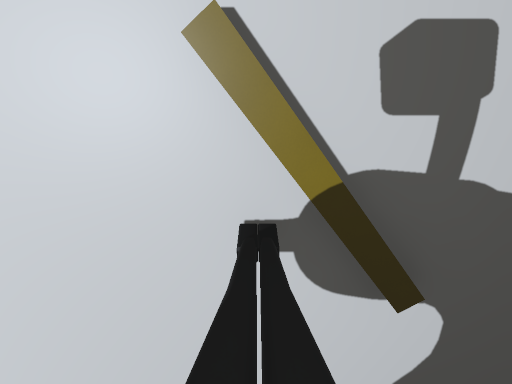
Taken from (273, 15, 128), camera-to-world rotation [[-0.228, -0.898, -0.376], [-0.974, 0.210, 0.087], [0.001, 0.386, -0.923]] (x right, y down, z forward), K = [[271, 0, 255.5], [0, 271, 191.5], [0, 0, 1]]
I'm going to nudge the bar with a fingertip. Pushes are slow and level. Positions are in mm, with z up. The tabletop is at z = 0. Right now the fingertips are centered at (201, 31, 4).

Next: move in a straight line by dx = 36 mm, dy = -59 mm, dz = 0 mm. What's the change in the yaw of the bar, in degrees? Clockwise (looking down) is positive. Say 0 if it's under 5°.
19
